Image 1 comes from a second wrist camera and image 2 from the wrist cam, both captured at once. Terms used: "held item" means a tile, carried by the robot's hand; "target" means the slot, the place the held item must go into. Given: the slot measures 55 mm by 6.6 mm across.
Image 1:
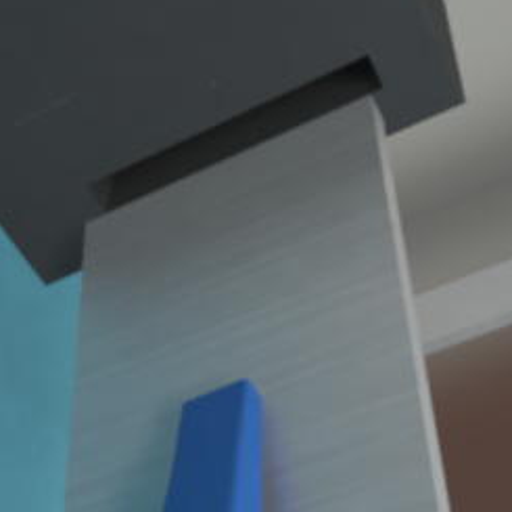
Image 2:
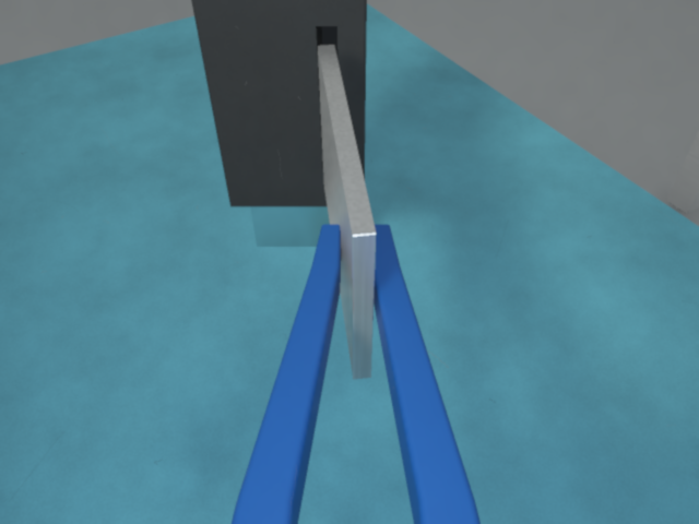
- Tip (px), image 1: (228, 171)
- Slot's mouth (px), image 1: (229, 138)
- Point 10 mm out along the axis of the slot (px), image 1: (227, 168)
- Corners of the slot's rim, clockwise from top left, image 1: (85, 185), (368, 54), (383, 87), (105, 214)
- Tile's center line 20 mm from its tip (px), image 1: (231, 251)
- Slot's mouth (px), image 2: (329, 104)
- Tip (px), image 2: (328, 121)
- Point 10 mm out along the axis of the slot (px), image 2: (328, 120)
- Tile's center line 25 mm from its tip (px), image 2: (336, 168)
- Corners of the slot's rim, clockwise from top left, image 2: (315, 26), (337, 26), (340, 168), (322, 168)
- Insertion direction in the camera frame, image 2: [0.00, -0.72, 0.70]
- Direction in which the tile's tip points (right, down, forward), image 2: [-0.13, -0.71, 0.69]
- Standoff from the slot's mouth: 10.8 mm
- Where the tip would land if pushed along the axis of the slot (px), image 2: (329, 103)
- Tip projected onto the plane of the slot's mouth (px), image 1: (230, 138)
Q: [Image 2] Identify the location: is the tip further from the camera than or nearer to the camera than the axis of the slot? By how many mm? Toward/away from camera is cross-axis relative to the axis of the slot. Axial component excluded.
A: Nearer, 0.2 mm
